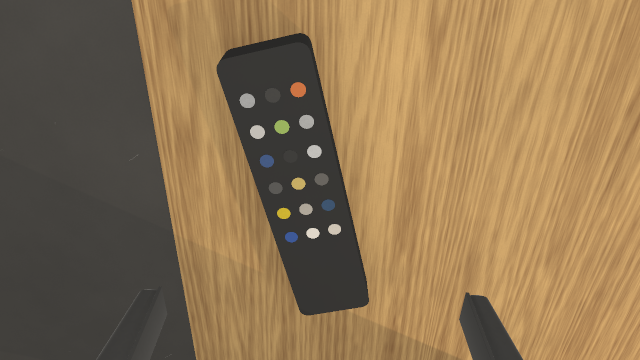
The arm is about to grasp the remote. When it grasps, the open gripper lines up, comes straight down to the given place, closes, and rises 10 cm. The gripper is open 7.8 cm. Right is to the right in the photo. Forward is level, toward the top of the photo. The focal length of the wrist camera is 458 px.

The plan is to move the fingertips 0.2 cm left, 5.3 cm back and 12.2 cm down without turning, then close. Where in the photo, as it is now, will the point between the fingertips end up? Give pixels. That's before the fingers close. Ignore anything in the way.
(313, 208)

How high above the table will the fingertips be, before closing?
0.6 cm

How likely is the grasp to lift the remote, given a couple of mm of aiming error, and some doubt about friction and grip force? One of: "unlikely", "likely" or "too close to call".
likely
